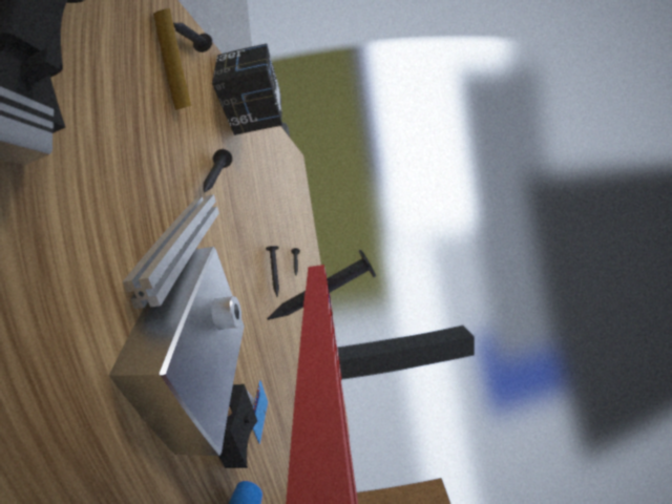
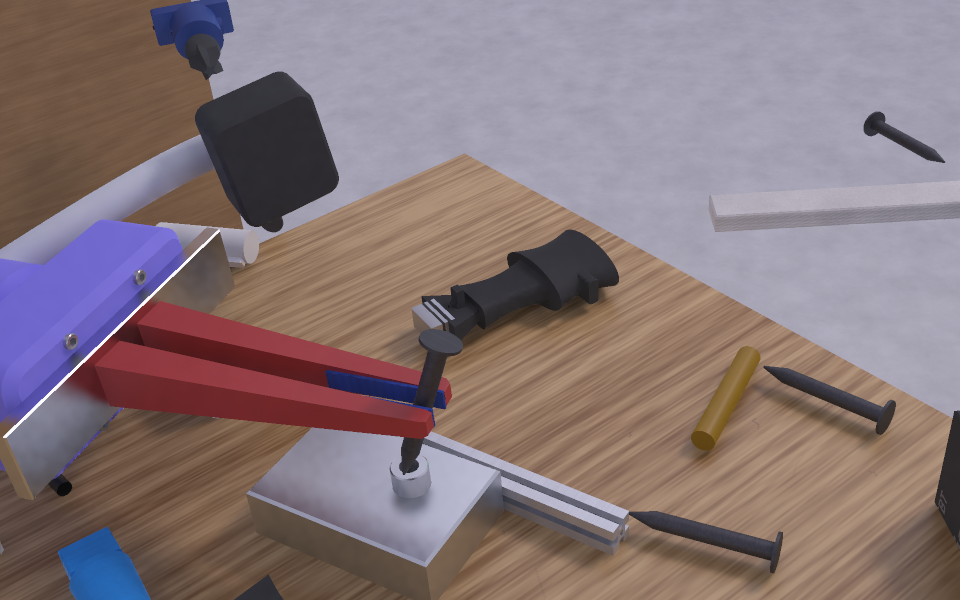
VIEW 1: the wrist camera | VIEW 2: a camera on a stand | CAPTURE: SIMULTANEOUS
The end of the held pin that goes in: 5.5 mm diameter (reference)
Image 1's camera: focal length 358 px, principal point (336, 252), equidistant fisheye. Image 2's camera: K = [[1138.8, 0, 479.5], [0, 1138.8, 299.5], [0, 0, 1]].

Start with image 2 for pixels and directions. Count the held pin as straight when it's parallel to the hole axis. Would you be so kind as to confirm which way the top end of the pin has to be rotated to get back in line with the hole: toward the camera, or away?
Toward

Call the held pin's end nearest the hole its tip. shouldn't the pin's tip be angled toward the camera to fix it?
no

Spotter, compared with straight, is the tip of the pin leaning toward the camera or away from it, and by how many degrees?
Toward the camera, 5.3°

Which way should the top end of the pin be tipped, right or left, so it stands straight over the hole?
It should be tipped left.

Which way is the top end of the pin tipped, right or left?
It's tipped right.

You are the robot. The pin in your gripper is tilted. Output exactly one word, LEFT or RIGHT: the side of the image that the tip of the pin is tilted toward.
LEFT

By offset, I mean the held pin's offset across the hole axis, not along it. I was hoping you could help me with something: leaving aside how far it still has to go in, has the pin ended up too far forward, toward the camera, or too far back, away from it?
forward

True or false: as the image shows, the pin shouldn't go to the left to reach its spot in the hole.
True

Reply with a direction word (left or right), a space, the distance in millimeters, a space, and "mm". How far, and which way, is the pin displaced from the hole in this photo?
left 2 mm
